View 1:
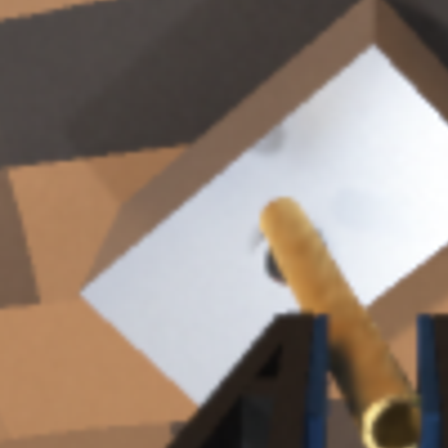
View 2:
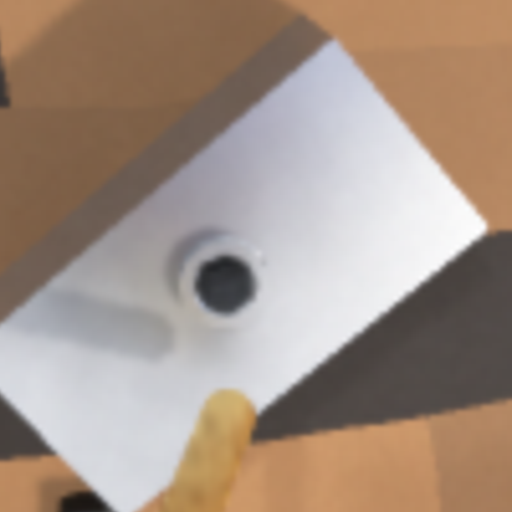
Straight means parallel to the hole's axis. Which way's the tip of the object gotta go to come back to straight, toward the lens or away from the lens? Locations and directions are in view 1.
Toward
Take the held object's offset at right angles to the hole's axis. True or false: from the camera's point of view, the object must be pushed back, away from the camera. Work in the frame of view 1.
True
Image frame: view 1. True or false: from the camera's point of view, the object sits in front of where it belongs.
True
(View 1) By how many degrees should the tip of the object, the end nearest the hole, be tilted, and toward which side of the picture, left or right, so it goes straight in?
12° to the right
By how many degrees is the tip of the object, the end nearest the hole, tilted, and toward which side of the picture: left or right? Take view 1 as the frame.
12° to the left
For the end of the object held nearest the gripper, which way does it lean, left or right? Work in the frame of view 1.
right
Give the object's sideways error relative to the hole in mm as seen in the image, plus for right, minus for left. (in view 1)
-2.7 mm
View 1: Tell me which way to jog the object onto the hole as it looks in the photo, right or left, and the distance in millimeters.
Right, 2.7 millimeters
